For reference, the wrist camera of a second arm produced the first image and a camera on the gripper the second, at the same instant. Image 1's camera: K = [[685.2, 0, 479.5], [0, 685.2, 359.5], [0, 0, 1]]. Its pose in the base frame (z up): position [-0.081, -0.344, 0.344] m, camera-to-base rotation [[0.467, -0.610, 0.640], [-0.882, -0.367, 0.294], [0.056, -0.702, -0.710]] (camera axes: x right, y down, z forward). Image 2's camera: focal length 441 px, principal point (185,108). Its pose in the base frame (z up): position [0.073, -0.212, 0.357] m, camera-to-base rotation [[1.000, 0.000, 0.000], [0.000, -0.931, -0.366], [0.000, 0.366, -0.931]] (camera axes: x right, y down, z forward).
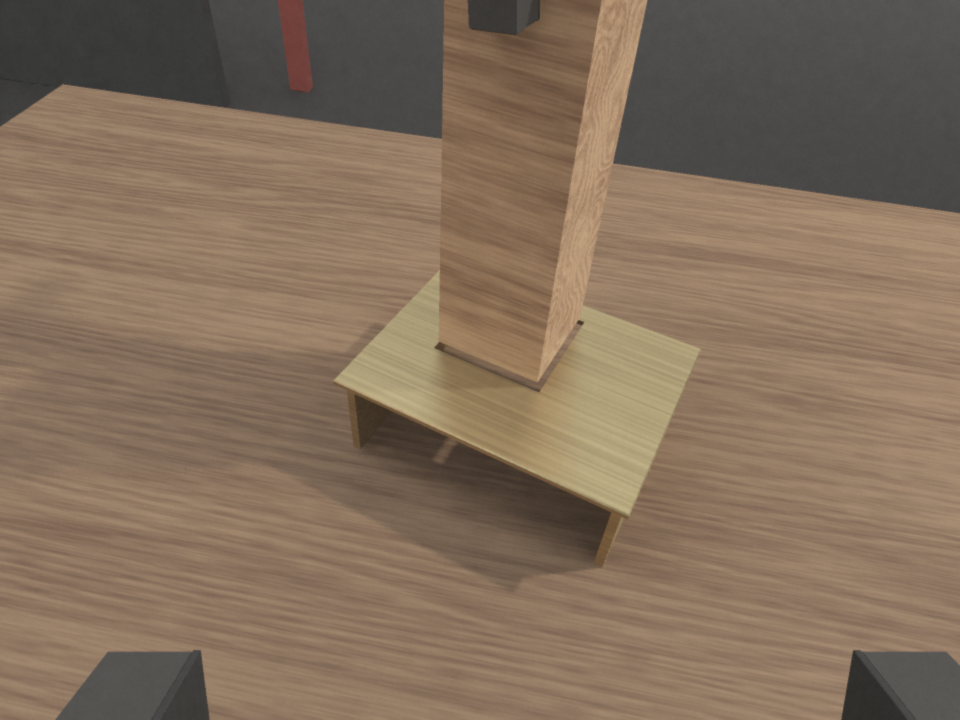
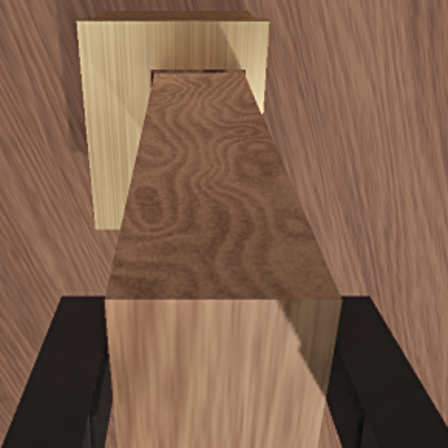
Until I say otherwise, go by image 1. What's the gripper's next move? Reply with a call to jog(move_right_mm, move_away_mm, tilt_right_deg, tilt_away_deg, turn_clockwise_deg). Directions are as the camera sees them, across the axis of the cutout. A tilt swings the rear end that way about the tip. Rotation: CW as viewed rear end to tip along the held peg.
jog(0.2, -0.6, 0, 0, 0)
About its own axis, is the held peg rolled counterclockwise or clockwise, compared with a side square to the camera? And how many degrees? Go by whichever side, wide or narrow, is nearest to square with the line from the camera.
Clockwise, 21°
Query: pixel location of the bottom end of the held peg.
(511,328)
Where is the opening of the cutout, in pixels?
(511,334)
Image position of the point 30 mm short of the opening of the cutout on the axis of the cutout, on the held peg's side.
(519,264)
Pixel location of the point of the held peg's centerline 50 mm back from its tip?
(526,201)
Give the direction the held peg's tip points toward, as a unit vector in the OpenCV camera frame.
[-0.05, 0.70, 0.71]
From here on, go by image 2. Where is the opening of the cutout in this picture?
(197,113)
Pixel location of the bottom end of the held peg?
(198,114)
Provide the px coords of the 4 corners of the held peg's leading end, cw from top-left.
(154,73), (244,72), (240,153), (156,153)
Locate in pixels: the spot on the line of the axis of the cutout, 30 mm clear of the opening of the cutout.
(199,145)
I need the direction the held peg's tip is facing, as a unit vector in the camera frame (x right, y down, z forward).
[0.00, -0.36, 0.93]
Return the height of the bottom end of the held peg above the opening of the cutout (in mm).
2.1 mm
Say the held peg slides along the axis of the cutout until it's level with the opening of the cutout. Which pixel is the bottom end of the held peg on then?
(198,112)
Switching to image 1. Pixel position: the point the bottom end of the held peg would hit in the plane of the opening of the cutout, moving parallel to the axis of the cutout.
(510,333)
